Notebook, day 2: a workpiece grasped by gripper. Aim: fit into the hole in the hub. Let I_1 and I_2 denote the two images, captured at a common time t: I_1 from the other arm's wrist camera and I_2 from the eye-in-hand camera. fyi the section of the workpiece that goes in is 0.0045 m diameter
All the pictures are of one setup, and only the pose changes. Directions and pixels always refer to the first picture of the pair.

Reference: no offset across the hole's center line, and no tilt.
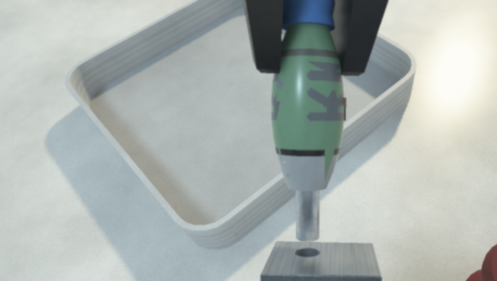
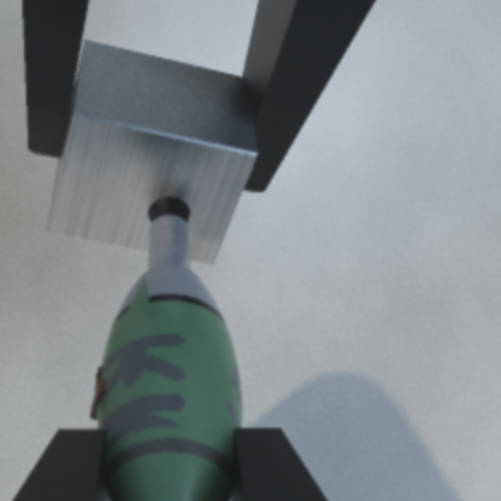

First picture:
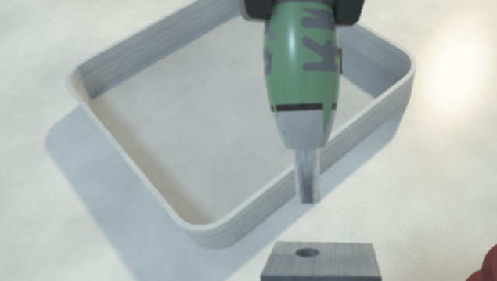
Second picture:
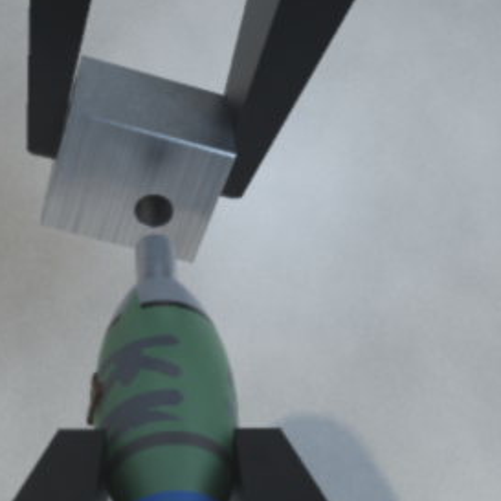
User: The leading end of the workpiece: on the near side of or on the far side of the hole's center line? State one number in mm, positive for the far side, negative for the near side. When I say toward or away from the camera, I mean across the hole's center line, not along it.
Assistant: -1.5

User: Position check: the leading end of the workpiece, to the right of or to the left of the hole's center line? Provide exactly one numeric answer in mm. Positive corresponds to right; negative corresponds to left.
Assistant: 0.2
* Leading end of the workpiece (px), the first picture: (308, 201)
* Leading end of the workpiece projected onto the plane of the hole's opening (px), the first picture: (308, 255)
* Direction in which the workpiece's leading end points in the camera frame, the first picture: [0.04, 0.98, 0.20]

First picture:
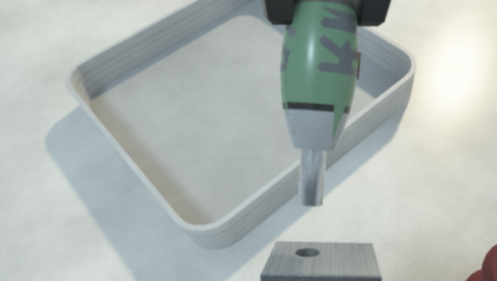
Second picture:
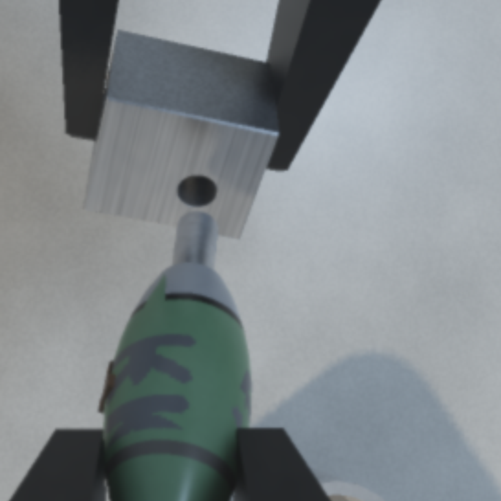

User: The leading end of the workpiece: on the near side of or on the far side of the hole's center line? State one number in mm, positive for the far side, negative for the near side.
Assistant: -3.0

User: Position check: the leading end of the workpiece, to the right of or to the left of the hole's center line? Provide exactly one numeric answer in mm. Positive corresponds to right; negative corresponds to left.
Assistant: 0.4
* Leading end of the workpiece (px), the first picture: (310, 203)
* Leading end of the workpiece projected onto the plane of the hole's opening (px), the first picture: (309, 258)
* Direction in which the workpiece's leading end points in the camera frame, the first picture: [-0.07, 0.98, 0.17]

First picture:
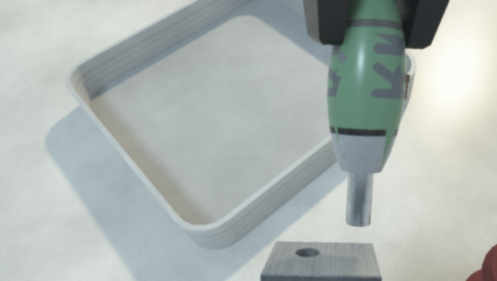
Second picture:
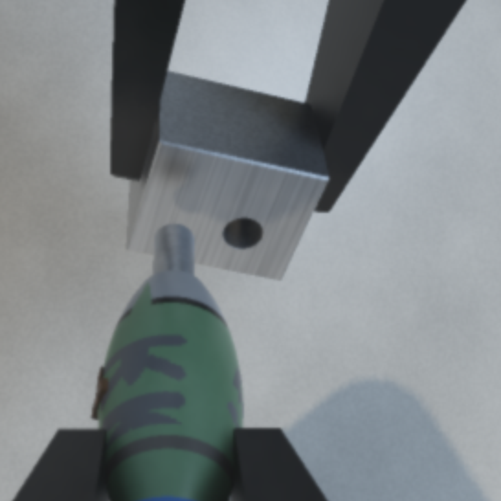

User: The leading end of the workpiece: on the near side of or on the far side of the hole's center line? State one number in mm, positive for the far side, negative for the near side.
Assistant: -2.6

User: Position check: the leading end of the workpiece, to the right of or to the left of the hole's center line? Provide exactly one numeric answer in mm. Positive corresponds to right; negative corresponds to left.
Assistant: 9.2
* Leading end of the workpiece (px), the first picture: (358, 223)
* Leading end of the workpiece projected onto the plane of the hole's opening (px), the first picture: (357, 258)
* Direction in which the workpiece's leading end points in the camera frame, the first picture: [-0.03, 0.97, 0.23]

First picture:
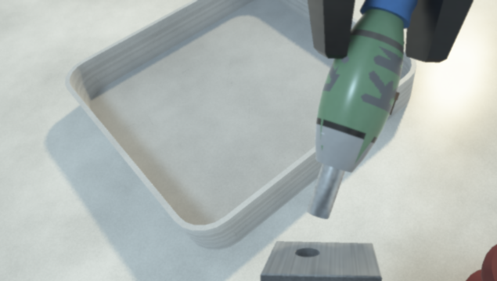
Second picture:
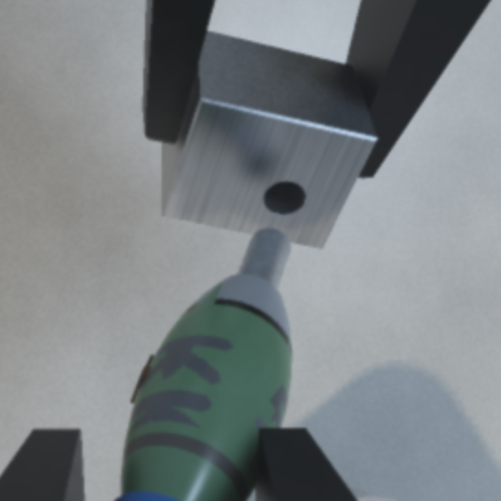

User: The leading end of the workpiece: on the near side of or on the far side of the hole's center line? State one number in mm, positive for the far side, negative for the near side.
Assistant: 1.2

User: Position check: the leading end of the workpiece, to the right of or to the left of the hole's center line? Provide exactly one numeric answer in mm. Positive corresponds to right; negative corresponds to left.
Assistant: 1.9
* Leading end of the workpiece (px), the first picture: (317, 214)
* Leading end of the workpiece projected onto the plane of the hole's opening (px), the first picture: (317, 250)
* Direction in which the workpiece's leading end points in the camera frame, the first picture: [-0.32, 0.94, 0.14]

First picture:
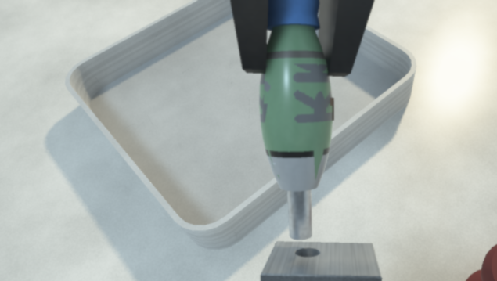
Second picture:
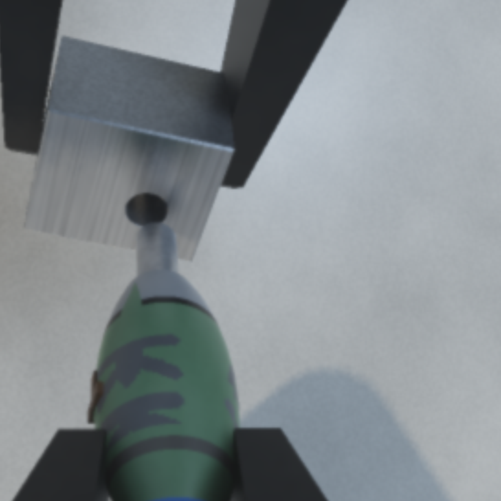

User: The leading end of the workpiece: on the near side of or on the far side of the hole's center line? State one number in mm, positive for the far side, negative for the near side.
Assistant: 1.5

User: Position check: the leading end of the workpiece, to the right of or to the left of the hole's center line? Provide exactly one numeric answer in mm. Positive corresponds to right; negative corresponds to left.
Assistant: -1.3
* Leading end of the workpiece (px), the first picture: (300, 235)
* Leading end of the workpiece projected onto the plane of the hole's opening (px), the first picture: (300, 249)
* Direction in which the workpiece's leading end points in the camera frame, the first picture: [0.02, 0.97, 0.24]
